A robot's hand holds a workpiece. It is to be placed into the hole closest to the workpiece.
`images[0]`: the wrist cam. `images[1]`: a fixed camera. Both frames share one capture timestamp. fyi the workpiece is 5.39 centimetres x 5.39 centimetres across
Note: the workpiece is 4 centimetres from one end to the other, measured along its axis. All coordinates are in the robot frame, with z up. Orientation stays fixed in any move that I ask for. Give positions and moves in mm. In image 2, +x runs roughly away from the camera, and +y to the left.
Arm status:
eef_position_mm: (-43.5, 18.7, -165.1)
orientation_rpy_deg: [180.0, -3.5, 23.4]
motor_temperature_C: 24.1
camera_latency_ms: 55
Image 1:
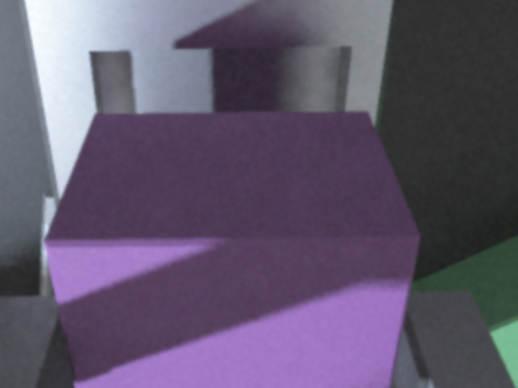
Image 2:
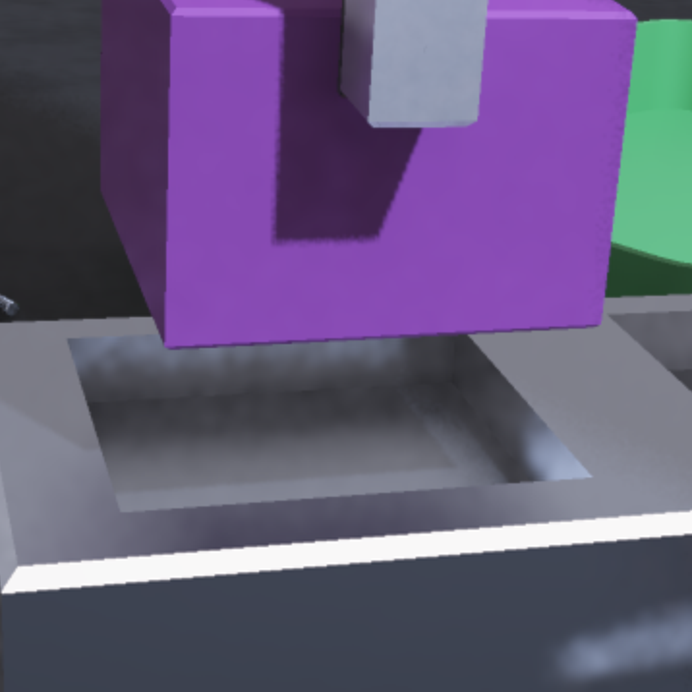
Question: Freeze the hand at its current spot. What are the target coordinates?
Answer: (-43.5, 18.7, -165.1)
